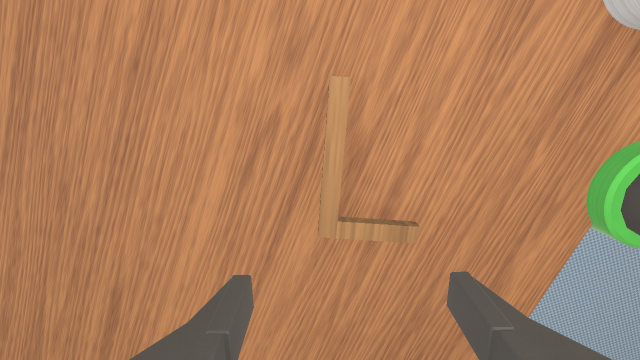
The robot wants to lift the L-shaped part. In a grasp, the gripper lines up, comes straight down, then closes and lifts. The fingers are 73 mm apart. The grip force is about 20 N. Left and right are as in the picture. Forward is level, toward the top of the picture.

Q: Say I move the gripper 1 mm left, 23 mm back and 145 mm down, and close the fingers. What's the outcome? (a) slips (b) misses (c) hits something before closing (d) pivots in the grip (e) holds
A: e

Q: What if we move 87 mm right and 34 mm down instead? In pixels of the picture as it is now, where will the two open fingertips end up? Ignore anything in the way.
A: (448, 247) and (600, 245)

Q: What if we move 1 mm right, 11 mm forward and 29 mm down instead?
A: (267, 232) and (428, 230)
